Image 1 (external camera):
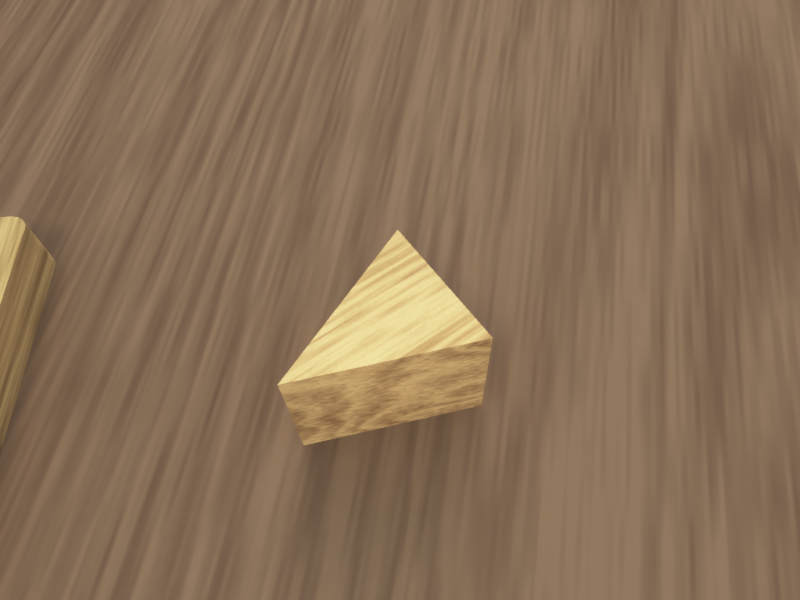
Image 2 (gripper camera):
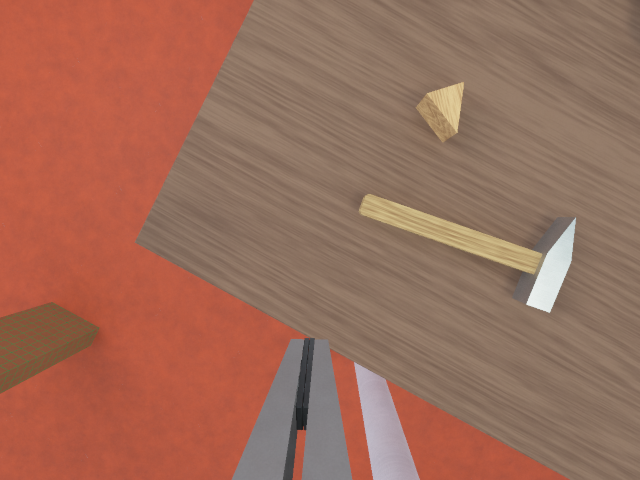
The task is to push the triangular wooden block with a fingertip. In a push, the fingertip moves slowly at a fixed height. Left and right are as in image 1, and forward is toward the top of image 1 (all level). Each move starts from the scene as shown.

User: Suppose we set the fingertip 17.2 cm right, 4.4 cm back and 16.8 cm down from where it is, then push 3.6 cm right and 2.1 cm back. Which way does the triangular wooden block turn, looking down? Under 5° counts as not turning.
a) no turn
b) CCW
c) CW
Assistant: b

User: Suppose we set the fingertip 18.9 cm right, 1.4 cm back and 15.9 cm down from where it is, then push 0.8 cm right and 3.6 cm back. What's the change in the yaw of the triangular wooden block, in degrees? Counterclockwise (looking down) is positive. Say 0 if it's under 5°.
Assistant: -37

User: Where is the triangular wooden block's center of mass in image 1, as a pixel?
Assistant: (393, 352)

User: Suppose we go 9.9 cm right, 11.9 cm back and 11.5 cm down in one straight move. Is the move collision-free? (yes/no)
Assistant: yes

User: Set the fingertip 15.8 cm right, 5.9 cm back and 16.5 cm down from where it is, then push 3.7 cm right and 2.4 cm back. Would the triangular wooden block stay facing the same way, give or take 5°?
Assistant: No.

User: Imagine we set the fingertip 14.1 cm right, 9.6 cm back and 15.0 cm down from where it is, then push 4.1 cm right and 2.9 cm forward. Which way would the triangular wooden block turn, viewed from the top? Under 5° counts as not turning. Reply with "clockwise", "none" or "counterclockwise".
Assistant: none

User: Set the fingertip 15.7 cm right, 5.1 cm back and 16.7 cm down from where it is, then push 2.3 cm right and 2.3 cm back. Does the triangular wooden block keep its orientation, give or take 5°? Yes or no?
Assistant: No
